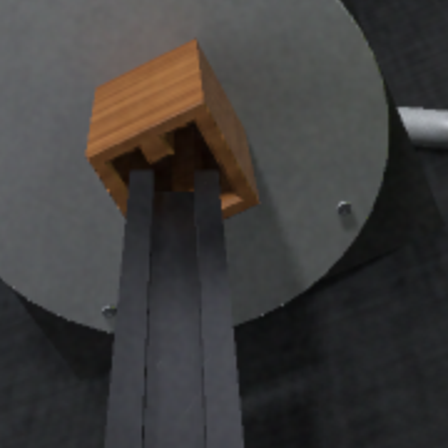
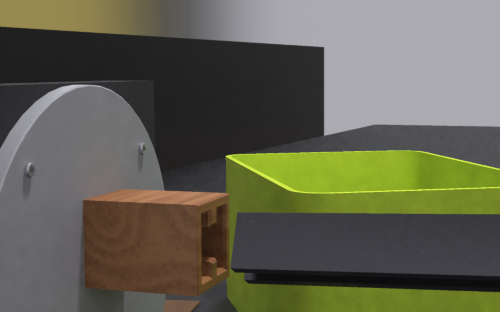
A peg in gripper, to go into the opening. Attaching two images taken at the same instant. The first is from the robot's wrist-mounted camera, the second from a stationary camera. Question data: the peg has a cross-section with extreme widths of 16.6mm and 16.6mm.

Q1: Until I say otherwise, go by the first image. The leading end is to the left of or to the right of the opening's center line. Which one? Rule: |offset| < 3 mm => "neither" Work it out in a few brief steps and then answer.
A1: Leading end at (174, 209), opening at (174, 181)
Gap along the axis ≈ 9.2 mm
Pushed straight in, it lands at (173, 186)
Its miss has a component of 1.1 px to the left
Scale that way ≈ 4.95 px/mm
Offset = 1.1 / 4.95 = 0.2 mm
Final answer: neither
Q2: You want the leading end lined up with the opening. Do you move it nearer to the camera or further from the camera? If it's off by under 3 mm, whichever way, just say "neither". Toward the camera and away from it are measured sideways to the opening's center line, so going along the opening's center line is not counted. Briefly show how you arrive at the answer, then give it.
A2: The first image: leading end at (174, 209), opening at (174, 181)
The second image: leading end at (243, 248), opening at (214, 242)
Let g be the gap along the axis, d the offset away from the first image's camera, and s the offset to the right in the first image
s ≈ -0.2 mm
In the first image it looks 5.5 mm out along the axis: 0.48 g + 0.88 d = 5.5
In the second image it looks 8.4 mm out along the axis: 0.94 g - 0.09 d + 0.34 s = 8.4
Solving: g = 9.1 mm, d = 1.3 mm
Final answer: neither
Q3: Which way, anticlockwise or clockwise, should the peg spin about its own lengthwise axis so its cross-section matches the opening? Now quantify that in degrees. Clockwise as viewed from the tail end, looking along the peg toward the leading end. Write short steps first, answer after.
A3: Across its leading end, its midline runs from (131, 209) to (217, 209)
Matched to the opening, that would run from (136, 226) to (212, 192)
So it's rolled about 27° clockwise
Final answer: 27 deg anticlockwise
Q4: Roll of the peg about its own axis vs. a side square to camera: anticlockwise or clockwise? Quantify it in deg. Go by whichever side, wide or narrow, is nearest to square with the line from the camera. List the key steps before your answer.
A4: Across its leading end, its midline runs from (131, 209) to (217, 209)
Square to the camera, that would run from (131, 209) to (217, 209)
So it's rolled about 0°
Final answer: 0 deg
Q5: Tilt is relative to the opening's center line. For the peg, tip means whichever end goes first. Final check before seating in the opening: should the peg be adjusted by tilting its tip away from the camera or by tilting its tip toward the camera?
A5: It should be adjusted by tilting its tip 2° toward the camera.
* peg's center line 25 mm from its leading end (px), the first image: (174, 279)
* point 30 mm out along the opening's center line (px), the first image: (177, 263)
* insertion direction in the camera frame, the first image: [-0.02, -0.52, 0.86]
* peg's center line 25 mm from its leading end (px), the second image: (326, 250)
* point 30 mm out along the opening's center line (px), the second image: (312, 248)
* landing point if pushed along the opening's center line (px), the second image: (213, 246)
